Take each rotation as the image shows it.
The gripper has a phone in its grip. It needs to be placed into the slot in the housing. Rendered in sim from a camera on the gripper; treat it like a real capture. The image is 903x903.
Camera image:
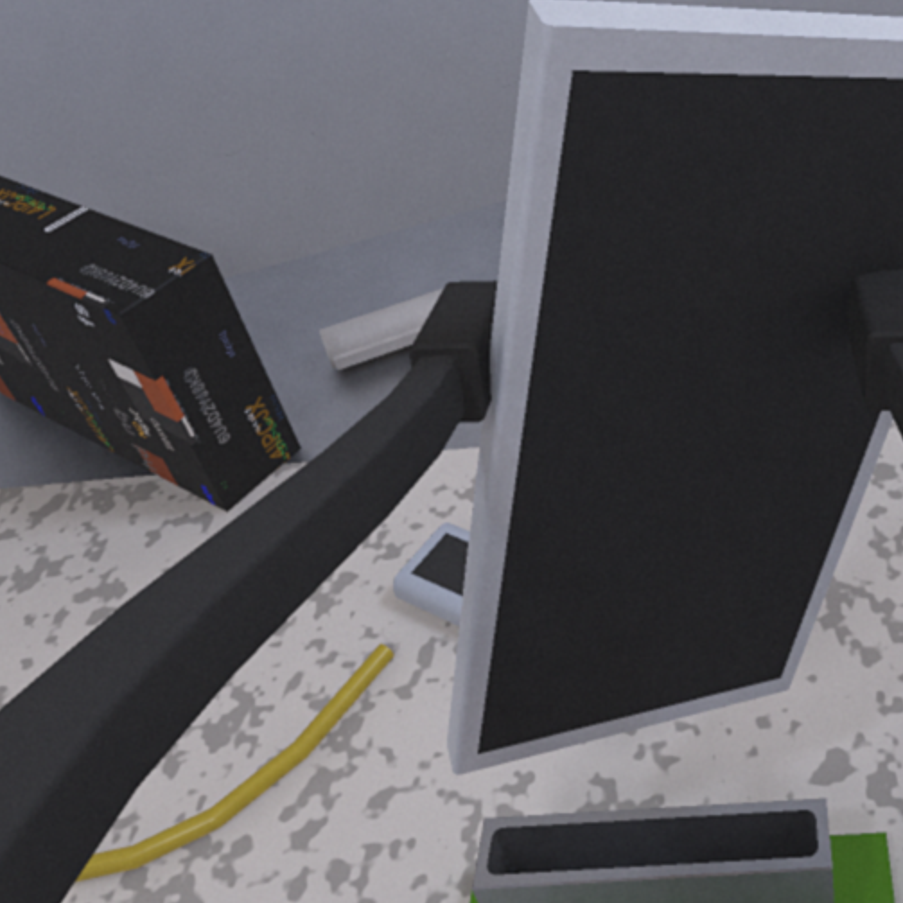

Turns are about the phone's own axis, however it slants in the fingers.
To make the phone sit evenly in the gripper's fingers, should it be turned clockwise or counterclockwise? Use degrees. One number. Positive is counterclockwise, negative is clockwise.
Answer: -22
